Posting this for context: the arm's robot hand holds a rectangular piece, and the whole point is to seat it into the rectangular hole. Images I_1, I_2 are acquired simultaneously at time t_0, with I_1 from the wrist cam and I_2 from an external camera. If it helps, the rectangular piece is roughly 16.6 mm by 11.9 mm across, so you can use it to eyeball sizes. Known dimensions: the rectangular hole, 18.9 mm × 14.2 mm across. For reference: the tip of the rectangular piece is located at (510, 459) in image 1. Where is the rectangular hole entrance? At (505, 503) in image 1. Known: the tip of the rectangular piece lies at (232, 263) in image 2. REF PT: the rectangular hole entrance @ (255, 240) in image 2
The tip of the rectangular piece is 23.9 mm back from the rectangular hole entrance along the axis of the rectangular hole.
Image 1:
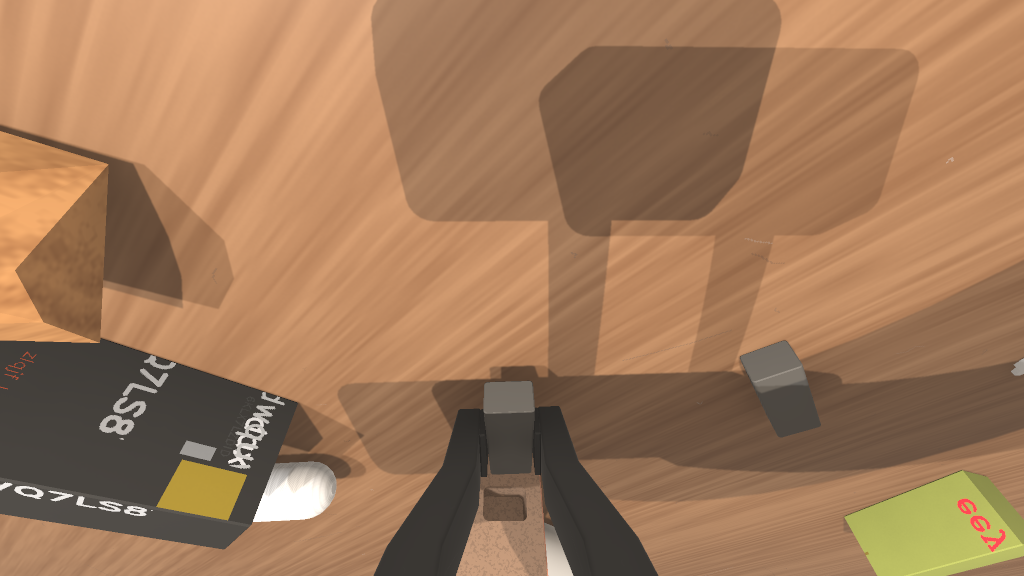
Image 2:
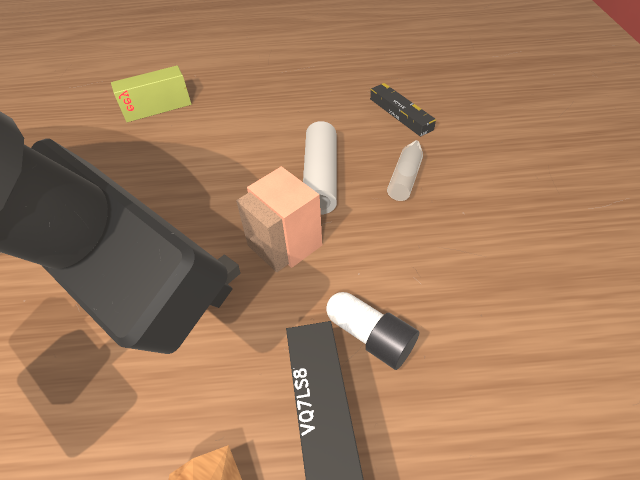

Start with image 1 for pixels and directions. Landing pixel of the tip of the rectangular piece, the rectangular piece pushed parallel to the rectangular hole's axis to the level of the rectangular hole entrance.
(504, 484)
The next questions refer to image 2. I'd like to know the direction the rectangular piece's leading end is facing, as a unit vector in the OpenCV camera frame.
[0.65, -0.58, 0.49]
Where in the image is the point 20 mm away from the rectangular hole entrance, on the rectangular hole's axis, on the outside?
(234, 254)
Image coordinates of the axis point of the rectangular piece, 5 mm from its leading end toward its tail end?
(227, 267)
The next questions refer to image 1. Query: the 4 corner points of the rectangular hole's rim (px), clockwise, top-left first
(483, 486), (525, 486), (527, 521), (483, 520)
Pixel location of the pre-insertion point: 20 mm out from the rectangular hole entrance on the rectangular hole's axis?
(509, 484)
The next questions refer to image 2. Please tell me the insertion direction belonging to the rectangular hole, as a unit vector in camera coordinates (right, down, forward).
[0.74, -0.54, 0.41]
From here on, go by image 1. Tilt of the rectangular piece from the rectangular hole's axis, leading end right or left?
right
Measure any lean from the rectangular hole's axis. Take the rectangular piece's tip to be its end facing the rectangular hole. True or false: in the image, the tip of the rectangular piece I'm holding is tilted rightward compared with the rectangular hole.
True
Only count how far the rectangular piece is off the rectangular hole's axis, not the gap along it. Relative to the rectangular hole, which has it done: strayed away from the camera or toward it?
away
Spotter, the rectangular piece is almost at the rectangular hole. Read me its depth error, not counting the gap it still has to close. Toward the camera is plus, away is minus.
-8.0 mm
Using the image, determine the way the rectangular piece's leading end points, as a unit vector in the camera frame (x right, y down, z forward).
[0.01, 0.71, 0.71]
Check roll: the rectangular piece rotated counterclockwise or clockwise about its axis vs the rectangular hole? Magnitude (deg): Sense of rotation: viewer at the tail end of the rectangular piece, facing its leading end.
0°
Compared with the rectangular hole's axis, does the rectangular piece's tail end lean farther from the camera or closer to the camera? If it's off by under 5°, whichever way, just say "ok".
ok
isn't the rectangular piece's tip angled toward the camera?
no
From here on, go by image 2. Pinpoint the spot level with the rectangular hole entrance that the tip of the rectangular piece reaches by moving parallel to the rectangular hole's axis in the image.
(257, 247)
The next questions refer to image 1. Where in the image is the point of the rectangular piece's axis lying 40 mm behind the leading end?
(509, 410)
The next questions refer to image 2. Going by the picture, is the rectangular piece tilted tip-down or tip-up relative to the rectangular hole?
tip-up
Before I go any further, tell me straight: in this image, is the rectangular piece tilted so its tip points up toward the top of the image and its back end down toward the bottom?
Yes
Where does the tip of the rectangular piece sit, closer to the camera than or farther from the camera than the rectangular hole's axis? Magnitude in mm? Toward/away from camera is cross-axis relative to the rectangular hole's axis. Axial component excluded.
farther, 6.6 mm
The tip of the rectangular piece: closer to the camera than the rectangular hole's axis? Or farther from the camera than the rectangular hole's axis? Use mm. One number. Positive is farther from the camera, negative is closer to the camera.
6.6
